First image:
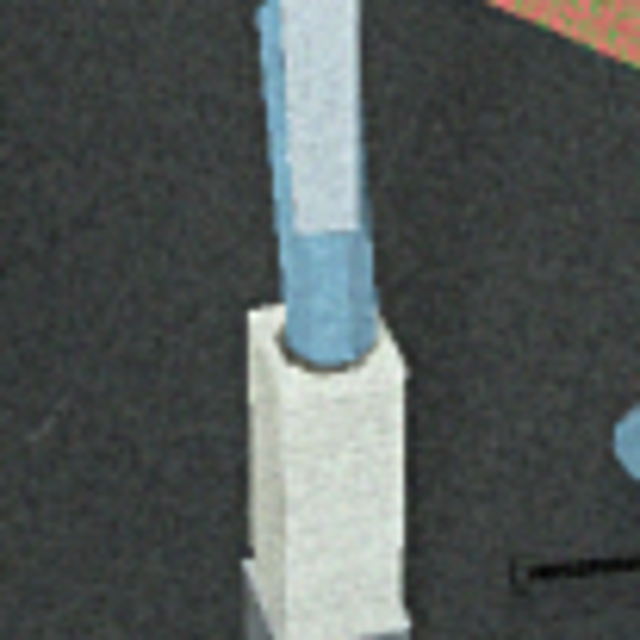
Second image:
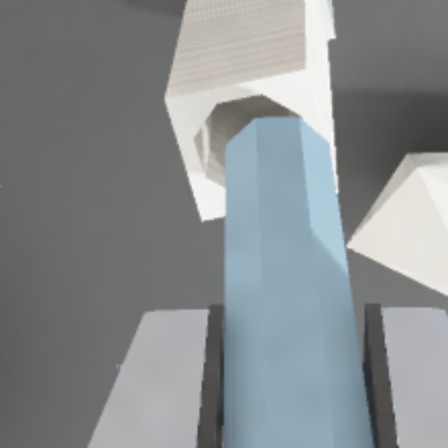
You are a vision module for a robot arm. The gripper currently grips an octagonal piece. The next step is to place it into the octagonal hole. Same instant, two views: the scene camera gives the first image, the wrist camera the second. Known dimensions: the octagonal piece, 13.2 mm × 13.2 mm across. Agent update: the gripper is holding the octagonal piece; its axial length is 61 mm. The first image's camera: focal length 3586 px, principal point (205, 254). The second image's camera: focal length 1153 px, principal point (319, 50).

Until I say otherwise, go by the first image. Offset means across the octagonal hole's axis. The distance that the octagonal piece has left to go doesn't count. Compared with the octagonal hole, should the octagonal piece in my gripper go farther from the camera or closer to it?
It should go farther from the camera.
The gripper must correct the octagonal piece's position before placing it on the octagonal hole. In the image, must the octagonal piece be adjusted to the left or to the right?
To the left
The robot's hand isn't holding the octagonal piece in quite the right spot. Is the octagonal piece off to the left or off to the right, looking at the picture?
It's off to the right.
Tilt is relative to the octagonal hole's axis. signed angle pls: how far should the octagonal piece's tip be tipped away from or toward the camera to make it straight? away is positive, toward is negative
-3°
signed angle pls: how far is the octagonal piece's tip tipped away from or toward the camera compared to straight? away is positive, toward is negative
+3°
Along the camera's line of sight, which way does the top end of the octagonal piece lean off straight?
Toward the camera
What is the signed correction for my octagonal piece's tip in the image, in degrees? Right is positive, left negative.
-3°
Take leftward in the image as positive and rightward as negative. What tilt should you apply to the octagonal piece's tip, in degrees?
3°
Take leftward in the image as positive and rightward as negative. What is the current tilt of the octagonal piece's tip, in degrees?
-3°
